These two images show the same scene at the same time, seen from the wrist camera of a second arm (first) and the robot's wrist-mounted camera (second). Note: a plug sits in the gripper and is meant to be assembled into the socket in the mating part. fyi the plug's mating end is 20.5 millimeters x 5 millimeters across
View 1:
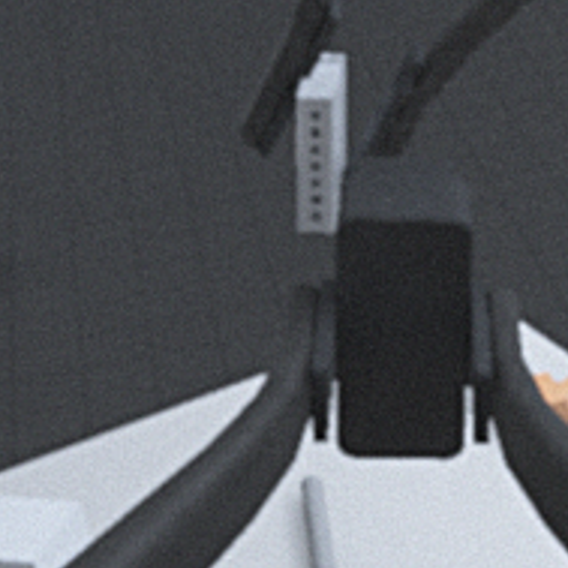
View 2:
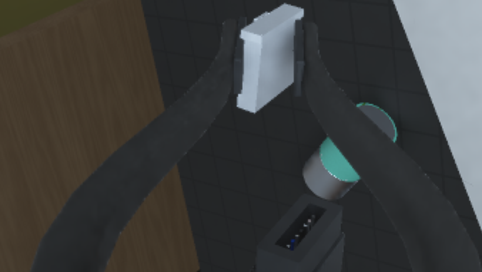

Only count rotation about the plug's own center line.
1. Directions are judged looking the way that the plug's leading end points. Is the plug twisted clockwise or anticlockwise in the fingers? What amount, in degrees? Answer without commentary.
27° clockwise
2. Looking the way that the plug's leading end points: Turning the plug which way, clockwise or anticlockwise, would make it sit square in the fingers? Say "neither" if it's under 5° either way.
anticlockwise
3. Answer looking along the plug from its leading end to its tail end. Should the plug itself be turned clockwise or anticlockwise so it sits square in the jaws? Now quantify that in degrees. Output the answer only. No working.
27° clockwise
